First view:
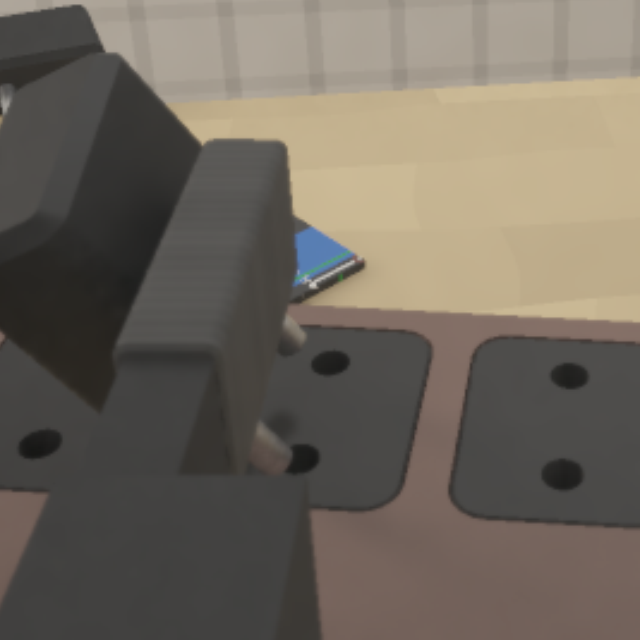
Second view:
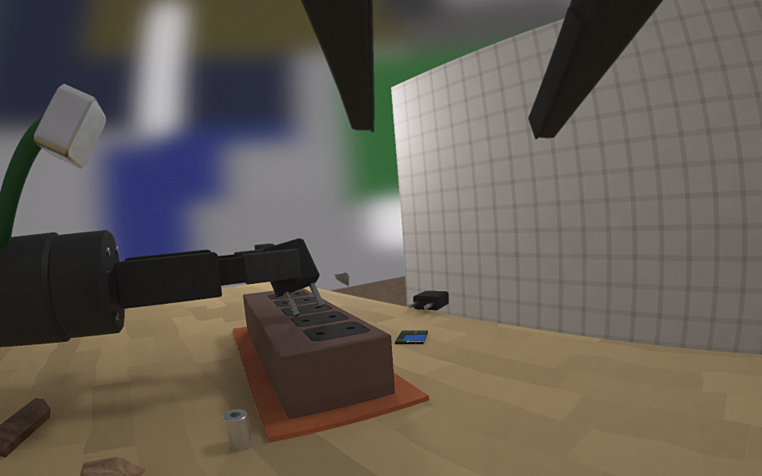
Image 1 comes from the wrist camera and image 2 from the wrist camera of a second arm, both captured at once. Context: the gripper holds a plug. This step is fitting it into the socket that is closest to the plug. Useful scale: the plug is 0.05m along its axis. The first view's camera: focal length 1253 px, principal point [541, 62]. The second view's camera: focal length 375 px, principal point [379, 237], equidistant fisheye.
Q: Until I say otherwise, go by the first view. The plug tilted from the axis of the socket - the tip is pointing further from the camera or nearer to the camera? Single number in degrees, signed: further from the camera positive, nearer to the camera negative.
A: +5

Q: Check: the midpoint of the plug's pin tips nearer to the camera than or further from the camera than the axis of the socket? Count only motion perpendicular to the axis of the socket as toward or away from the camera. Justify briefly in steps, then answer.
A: The first view: tip at [287, 401], socket at [315, 408]
The second view: tip at [309, 310], socket at [319, 318]
Let g be the gap along the axis, d the offset away from the first view's camera, and s the offset to the right in the first view
s ≈ -3.6 mm
In the first view it looks 1.3 mm out along the axis: 0.75 g + 0.66 d + 0.01 s = 1.3
In the second view it looks -5.8 mm across the axis (right is positive): 0.85 d + 0.53 s = -5.8
Solving: g = 5.8 mm, d = -4.6 mm
Answer: nearer

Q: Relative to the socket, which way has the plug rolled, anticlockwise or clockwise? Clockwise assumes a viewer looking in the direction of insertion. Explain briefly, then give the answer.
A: Across its tip, its midline runs from [273, 407] to [300, 396]
Matched to the socket, that would run from [273, 405] to [300, 397]
So it's rolled about 5° anticlockwise
Answer: anticlockwise

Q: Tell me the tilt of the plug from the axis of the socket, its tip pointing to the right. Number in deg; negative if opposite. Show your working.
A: Tip at [287, 401]
50 mm back along its center line: [25, 149]
If it were straight, that would be at [253, 57]
The difference has a component of 234.6 px to the left
At about 9.48 px/mm, that's 234.6 / 9.48 = 24.7 mm
Its tail end leans asin(24.7 / 50) = 30° that way, so its tip points to the right
Answer: +30

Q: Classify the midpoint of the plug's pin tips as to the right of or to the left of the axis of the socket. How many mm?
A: 3.6 mm left

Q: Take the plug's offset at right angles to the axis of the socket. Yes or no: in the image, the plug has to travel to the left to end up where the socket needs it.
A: No

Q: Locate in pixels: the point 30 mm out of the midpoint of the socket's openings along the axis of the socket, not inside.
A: [299, 223]

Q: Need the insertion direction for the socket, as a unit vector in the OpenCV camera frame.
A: [-0.01, 0.90, 0.44]

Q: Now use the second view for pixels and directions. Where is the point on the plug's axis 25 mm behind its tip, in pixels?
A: [294, 278]

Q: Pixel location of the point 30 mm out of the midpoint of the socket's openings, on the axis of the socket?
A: [314, 274]

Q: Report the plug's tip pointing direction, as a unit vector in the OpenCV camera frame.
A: [0.45, 0.85, -0.27]

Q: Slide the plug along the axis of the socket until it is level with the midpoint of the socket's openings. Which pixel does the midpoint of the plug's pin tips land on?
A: [310, 319]

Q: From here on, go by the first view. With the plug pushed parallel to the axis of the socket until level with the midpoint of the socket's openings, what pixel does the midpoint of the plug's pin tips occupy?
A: [290, 435]

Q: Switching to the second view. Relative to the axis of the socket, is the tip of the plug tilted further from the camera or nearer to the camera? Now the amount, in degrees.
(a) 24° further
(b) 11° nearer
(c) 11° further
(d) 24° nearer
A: d

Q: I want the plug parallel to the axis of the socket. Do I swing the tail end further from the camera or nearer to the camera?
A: nearer
